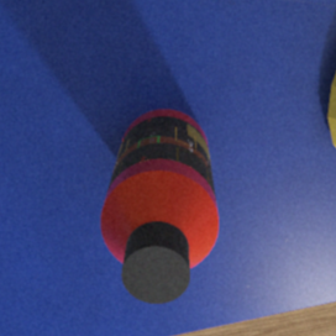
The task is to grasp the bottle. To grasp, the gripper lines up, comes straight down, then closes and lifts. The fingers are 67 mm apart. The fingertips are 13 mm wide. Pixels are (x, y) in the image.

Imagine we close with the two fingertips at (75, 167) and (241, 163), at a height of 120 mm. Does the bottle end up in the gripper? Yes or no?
No
